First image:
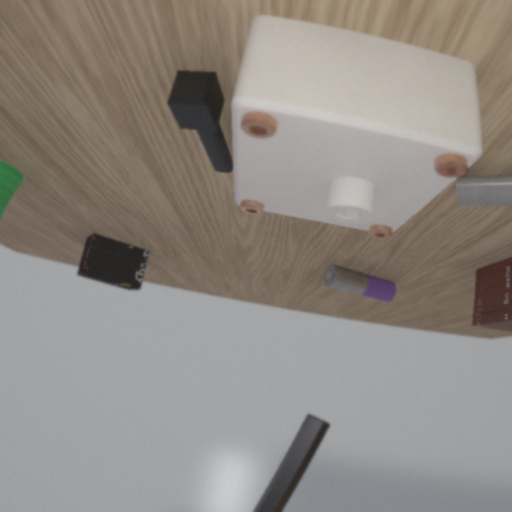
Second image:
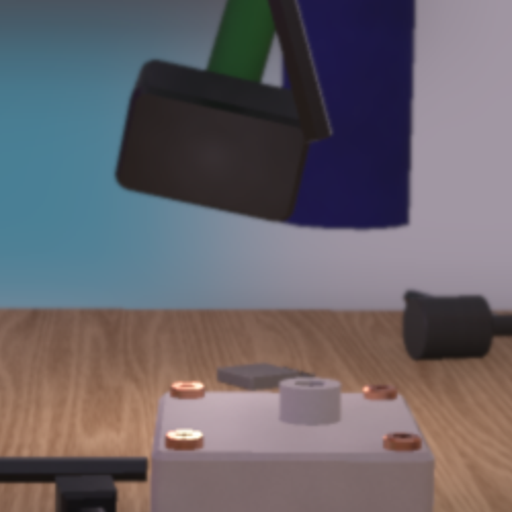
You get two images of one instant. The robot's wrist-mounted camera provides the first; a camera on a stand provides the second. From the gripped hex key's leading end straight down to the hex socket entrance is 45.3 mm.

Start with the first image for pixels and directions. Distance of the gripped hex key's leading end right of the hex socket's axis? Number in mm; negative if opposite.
0.6
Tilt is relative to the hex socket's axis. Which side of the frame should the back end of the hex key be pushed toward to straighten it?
Right
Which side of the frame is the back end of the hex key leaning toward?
Left
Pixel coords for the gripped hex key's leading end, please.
(319, 418)
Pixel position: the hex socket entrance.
(349, 214)
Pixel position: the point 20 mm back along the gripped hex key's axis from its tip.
(275, 498)
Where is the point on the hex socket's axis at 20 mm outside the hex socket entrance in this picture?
(337, 301)
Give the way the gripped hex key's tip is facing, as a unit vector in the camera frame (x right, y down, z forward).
[0.46, -0.85, 0.24]
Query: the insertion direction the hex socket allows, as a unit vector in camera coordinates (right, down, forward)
[0.20, -0.94, 0.28]
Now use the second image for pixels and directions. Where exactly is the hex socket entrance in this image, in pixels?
(310, 383)
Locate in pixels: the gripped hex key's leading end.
(319, 139)
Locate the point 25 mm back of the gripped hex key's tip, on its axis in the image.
(284, 6)
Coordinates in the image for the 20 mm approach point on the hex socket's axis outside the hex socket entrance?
(313, 276)
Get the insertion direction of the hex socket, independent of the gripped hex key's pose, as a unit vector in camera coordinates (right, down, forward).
[-0.03, 1.00, 0.09]
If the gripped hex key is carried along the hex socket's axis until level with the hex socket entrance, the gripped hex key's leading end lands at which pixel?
(313, 383)
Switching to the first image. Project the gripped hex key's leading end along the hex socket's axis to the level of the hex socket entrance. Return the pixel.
(351, 214)
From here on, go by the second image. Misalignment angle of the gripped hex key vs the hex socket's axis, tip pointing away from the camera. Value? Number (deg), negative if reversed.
1
